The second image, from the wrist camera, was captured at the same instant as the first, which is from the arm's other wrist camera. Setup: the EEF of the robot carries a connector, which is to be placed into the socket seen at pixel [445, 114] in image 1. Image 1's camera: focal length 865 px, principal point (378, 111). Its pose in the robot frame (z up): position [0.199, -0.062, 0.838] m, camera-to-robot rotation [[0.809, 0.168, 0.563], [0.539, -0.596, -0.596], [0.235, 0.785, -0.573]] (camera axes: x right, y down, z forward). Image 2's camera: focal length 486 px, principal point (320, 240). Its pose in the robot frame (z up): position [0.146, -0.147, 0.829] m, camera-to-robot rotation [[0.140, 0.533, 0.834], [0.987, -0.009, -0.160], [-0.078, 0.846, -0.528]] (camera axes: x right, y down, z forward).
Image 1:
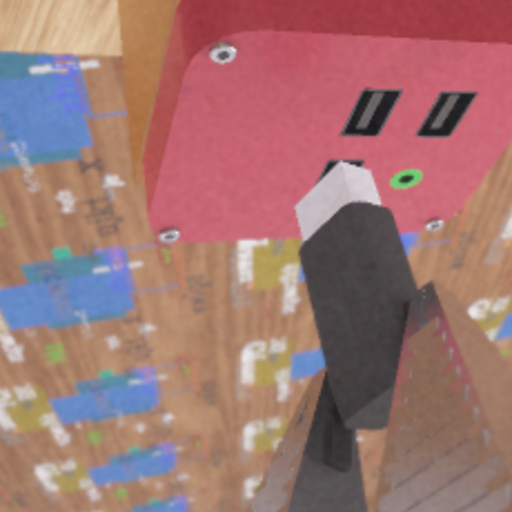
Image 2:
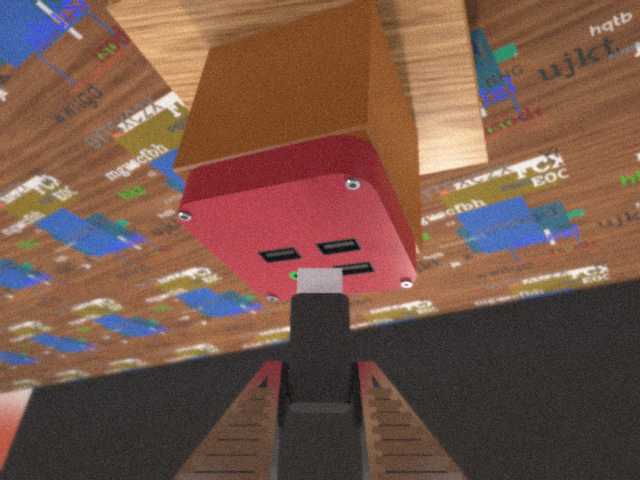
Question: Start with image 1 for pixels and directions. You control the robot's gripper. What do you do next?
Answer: Swing the connector's back end 2° left and 4° away from the camera, pivoting on its leading end. Roll it 22° counterclockwise, as seen from its back end. Shift the connector 26.1 mm right and 13.3 mm away from the camera. Then guide it straight in.
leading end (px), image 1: (332, 187)
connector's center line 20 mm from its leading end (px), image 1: (357, 277)
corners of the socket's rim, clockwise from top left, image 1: (442, 92), (475, 93), (448, 135), (417, 135)
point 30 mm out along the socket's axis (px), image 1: (489, 237)
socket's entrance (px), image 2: (354, 269)
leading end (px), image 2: (320, 273)
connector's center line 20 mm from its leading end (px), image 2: (320, 329)
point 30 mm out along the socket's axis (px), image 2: (350, 341)
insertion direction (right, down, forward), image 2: [0.08, -0.85, 0.53]
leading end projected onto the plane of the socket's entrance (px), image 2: (323, 230)
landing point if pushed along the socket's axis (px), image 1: (314, 116)
